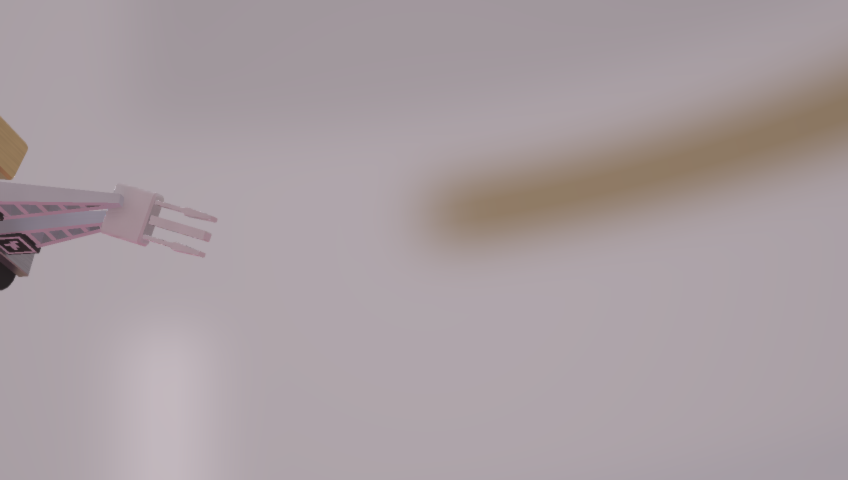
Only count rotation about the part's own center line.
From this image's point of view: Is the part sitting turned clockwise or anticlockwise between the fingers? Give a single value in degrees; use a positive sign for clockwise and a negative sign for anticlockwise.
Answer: -18
